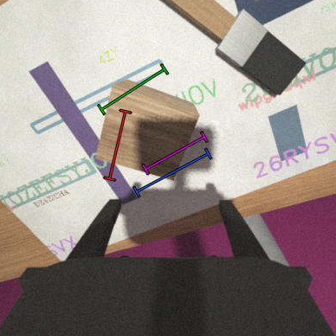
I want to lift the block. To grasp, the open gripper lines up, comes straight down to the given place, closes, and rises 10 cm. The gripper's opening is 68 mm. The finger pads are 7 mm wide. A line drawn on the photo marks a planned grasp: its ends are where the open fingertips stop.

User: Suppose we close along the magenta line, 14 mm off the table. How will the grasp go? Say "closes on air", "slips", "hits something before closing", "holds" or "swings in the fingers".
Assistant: slips
